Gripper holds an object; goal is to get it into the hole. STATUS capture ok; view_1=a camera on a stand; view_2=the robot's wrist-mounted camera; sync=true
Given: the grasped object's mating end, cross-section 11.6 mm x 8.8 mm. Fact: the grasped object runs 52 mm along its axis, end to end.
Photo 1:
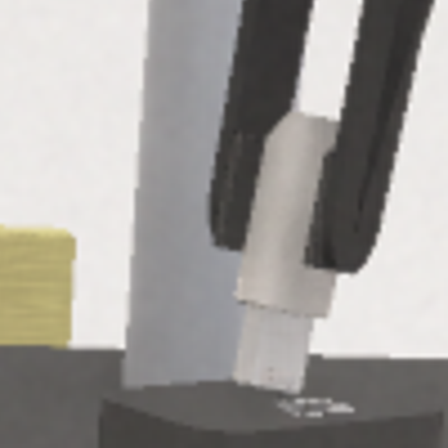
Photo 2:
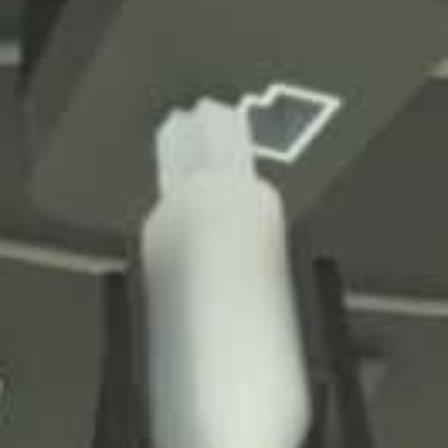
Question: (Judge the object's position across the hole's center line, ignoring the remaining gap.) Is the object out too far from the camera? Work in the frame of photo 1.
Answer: Yes

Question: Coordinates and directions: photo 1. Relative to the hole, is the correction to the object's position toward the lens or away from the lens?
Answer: Toward the lens

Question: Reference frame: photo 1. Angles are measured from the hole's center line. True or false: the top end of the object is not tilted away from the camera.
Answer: False

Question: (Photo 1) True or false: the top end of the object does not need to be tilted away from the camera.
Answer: True

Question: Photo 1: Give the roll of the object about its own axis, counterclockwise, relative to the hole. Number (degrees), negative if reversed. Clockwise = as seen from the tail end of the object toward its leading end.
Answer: -8

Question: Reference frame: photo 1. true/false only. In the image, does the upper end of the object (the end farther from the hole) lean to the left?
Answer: false

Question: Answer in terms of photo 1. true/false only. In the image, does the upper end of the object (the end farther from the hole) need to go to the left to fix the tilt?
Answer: true

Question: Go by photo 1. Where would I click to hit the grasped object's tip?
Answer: (266, 386)

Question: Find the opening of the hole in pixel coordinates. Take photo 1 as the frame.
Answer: (313, 407)

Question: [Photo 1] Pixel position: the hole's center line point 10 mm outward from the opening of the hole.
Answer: (317, 356)

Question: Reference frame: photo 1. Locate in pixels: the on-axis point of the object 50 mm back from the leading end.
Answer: (317, 130)

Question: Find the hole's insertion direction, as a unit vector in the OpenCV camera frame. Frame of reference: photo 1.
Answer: [-0.08, 0.97, 0.24]

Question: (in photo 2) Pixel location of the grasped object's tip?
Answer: (202, 133)

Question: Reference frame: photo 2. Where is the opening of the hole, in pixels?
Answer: (282, 123)

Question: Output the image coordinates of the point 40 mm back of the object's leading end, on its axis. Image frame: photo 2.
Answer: (225, 382)

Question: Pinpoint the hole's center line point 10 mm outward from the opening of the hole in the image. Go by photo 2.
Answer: (285, 185)

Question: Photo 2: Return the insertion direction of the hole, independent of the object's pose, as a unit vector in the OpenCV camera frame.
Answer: [0.03, -0.87, 0.49]

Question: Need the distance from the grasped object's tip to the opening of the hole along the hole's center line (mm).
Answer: 2 mm

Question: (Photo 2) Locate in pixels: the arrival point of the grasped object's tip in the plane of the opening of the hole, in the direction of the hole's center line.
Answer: (202, 119)

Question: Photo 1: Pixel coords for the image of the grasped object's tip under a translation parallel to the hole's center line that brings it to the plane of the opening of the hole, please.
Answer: (265, 398)
